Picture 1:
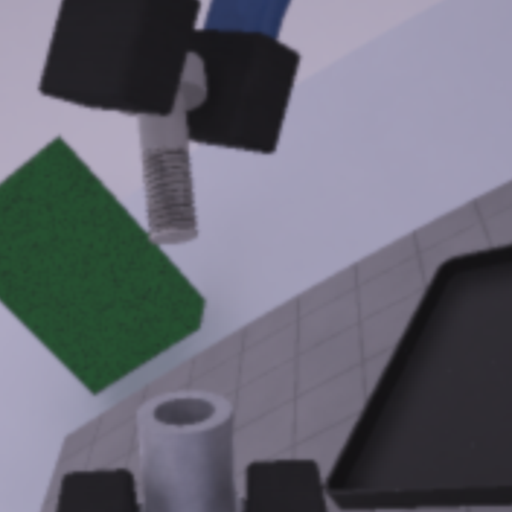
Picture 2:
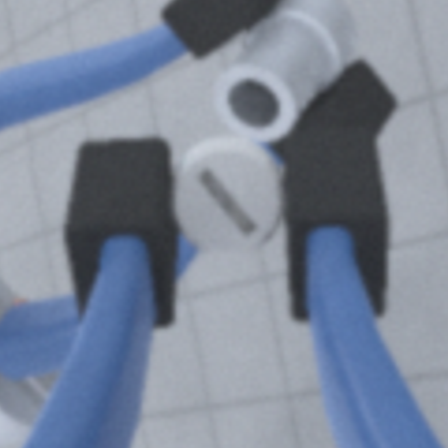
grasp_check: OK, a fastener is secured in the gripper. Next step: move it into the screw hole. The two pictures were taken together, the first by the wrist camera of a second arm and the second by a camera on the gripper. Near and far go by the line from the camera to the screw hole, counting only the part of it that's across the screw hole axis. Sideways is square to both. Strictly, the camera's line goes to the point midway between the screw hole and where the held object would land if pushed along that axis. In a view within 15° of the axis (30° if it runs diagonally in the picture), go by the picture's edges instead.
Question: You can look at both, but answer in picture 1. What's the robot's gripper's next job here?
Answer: Swing the fastener's tail end 2° right and 31° towards the camera, pivoting on its tip. Move the fastener 0.0069 m towards the camera. Then push it straight in.
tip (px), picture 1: (174, 238)
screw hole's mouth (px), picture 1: (184, 411)
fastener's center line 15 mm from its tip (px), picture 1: (162, 124)
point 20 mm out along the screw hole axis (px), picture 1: (173, 252)
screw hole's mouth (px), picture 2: (253, 103)
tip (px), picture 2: (232, 157)
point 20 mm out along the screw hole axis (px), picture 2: (193, 183)
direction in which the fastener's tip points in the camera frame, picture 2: [-0.03, -0.33, 0.94]
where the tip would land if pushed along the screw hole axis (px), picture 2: (289, 79)
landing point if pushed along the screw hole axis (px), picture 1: (183, 387)
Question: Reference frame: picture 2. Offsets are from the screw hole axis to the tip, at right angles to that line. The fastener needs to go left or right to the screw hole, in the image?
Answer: Left
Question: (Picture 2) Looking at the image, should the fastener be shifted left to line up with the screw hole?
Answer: Yes
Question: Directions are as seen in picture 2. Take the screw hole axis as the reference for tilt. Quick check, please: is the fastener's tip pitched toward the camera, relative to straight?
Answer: No
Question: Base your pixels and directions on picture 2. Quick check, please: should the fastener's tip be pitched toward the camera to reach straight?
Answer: Yes
